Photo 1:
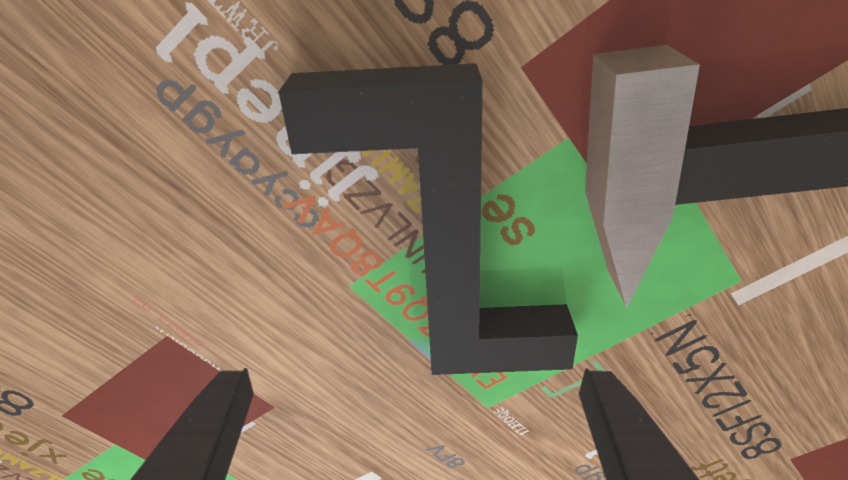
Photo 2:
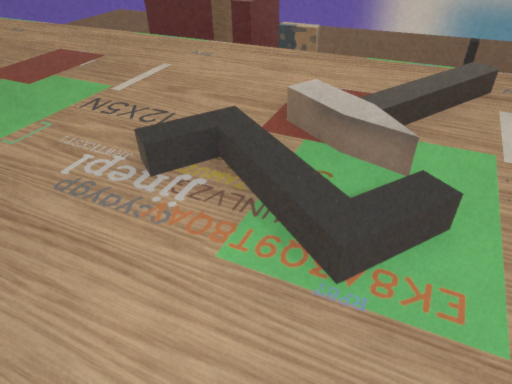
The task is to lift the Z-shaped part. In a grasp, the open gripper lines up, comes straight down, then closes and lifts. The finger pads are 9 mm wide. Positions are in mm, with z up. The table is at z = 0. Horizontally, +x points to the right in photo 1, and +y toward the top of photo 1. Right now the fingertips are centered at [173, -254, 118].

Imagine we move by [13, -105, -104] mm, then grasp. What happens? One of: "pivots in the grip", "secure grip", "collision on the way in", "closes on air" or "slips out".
collision on the way in
